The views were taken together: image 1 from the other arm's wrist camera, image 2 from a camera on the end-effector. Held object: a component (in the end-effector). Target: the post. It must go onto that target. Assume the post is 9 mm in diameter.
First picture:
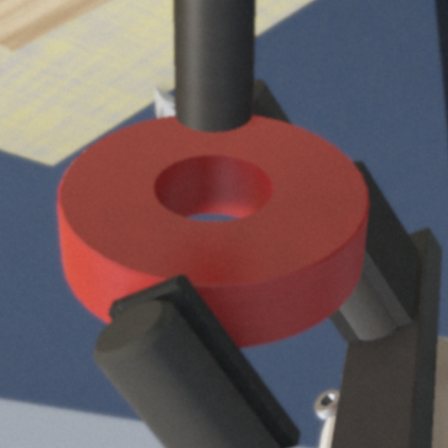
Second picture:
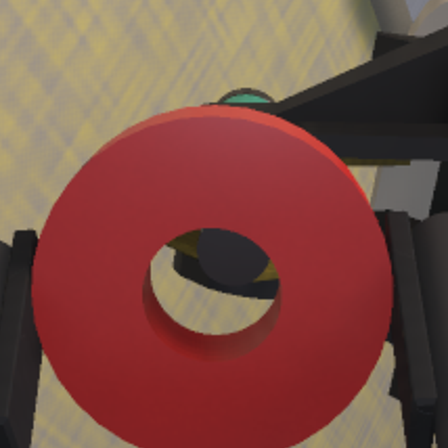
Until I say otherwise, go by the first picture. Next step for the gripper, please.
It's lined up and straight, so push it straight on.

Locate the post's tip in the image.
(213, 112)

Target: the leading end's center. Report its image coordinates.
(213, 186)

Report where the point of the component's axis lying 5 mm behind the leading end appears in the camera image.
(213, 220)

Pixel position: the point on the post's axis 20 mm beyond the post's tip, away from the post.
(212, 252)

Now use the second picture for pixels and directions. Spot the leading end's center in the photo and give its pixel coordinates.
(215, 272)

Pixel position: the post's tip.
(233, 250)

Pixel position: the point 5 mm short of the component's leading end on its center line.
(213, 285)

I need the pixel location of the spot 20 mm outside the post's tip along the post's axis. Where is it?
(229, 297)

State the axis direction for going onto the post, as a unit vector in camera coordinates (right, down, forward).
[0.01, -0.22, 0.97]

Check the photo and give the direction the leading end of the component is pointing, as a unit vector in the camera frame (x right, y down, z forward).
[0.01, -0.22, 0.97]

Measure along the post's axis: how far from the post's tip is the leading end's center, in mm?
11.4 mm

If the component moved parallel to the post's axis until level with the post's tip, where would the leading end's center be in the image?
(219, 247)

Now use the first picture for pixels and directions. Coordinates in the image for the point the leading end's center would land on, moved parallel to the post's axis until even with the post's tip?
(213, 105)
